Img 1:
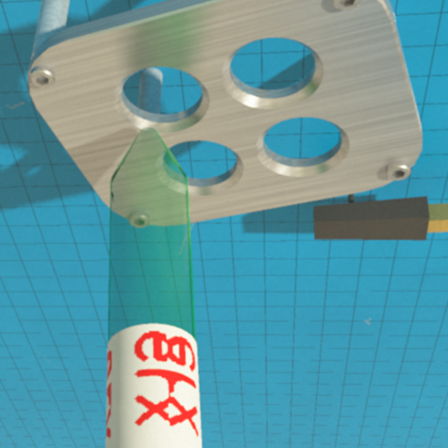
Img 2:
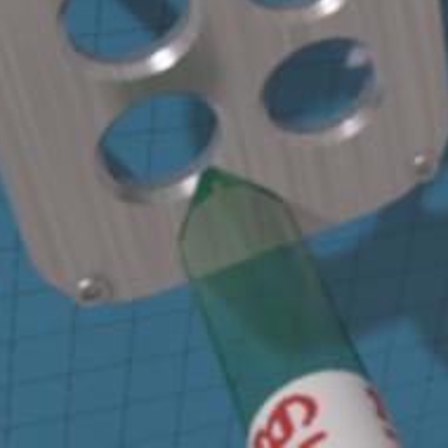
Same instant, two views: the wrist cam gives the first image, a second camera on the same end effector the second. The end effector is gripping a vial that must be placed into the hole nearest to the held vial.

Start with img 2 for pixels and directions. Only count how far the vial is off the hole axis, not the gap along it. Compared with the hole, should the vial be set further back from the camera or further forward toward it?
Further forward

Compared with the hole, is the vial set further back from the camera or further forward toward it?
Further back

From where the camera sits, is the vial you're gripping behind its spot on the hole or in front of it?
Behind

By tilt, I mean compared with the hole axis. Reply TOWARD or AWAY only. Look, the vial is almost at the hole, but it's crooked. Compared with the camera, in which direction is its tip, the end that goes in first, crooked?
AWAY

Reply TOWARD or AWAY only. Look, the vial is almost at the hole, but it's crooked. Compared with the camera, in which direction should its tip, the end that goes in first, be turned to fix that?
TOWARD

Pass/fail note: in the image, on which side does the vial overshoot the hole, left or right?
Right

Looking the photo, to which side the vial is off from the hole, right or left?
Right
